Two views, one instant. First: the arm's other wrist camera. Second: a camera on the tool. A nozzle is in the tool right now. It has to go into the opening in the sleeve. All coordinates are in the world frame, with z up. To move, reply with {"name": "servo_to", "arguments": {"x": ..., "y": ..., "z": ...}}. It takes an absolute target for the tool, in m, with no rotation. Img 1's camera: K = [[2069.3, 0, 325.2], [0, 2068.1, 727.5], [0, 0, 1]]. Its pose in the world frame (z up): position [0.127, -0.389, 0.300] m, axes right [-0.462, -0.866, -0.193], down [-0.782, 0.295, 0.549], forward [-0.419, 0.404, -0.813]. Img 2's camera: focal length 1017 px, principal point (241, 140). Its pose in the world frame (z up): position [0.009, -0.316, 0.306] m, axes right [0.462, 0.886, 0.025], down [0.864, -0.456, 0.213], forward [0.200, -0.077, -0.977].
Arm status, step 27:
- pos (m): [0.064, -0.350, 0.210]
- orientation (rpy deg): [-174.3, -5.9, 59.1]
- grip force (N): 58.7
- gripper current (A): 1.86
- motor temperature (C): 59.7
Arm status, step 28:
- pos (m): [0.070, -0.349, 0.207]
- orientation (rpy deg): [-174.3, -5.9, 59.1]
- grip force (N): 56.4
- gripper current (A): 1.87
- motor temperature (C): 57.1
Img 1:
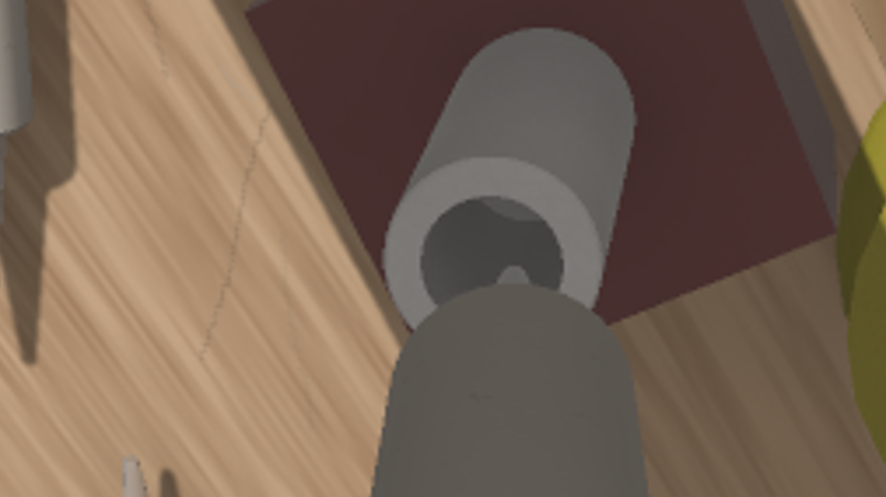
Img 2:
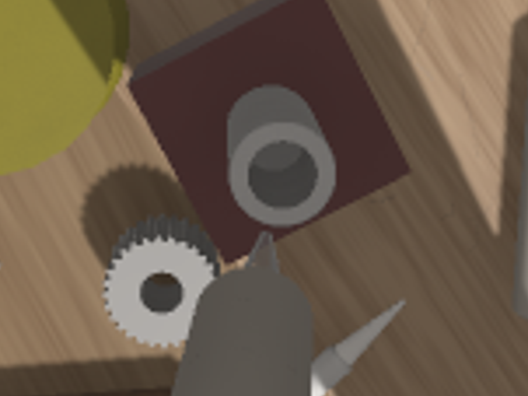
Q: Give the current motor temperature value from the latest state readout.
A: 57.1 C

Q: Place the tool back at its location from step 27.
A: {"name": "servo_to", "arguments": {"x": 0.064, "y": -0.350, "z": 0.210}}

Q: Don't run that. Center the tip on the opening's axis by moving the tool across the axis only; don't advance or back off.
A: {"name": "servo_to", "arguments": {"x": 0.066, "y": -0.342, "z": 0.207}}
